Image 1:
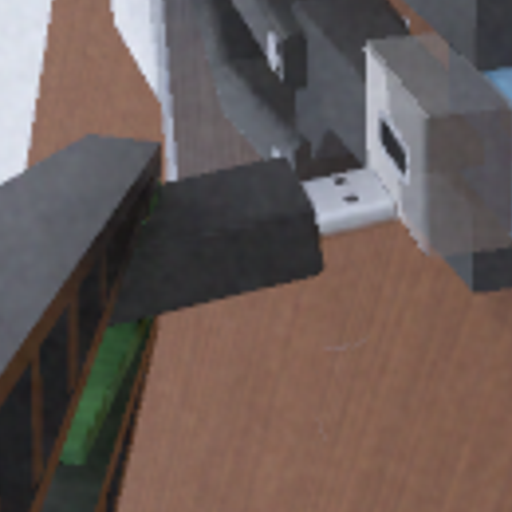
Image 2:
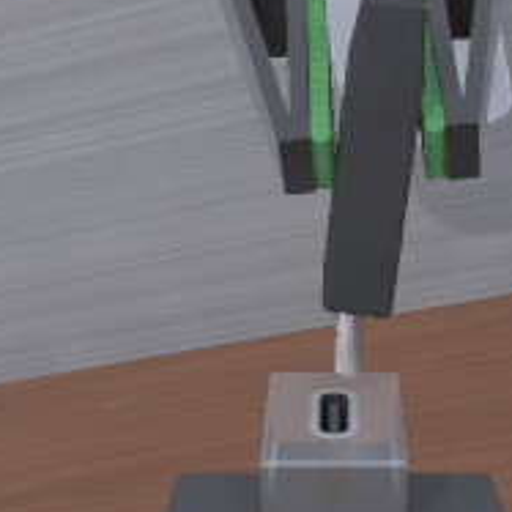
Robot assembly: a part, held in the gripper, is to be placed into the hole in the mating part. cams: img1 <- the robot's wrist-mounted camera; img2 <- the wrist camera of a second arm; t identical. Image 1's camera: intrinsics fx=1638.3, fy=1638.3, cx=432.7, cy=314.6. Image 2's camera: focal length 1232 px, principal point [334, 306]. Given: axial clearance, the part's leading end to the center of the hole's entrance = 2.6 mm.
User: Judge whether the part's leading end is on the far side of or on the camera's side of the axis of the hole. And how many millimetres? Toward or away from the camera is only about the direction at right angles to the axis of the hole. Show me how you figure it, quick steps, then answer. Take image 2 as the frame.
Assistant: Image 2: tip at [347, 359], hole at [334, 412]
Image 1: tip at [385, 194], hole at [393, 146]
Let g be the gap along the axis, d the offset away from image 2's camera, and s the offset to the right in image 2
s ≈ 1.3 mm
In image 2 it looks 5.3 mm out along the axis: 0.89 g + 0.46 d = 5.3
In image 1 it looks 1.2 mm out along the axis: 0.97 g - 0.23 d + 0.11 s = 1.2
Solving: g = 2.6 mm, d = 6.5 mm
=> 6.5 mm to the far side
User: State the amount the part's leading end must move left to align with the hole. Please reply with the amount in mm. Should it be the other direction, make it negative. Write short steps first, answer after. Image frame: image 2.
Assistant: Tip at [347, 359], hole at [334, 412]
Gap along the axis ≈ 2.6 mm
Pushed straight in, it lands at [347, 383]
Its miss has a component of 13.2 px right
Scale that way ≈ 10.25 px/mm
Offset = 13.2 / 10.25 = 1.3 mm
=> +1.3
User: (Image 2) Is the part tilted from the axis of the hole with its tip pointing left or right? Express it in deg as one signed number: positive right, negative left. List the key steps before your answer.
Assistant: Tip at [347, 359]
30 mm back along its center line: [385, 58]
If it were straight, that would be at [348, 56]
The difference has a component of 37.0 px right
At about 11.13 px/mm, that's 37.0 / 11.13 = 3.3 mm
Its tail end leans asin(3.3 / 30) = 6° that way, so its tip points left
=> -6
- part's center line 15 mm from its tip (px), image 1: [212, 235]
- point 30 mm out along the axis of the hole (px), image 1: [47, 189]
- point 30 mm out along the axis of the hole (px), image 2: [334, 101]
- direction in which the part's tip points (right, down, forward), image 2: [-0.11, 0.92, 0.38]
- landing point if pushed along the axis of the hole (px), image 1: [414, 190]
